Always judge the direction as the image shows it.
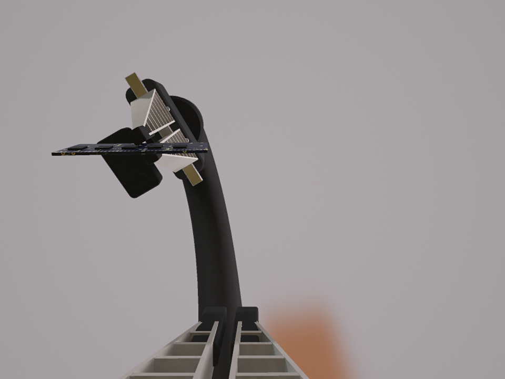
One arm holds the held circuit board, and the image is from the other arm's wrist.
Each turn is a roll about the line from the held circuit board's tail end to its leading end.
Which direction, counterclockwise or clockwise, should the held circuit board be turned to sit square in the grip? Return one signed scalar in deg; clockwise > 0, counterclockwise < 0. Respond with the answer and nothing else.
-29
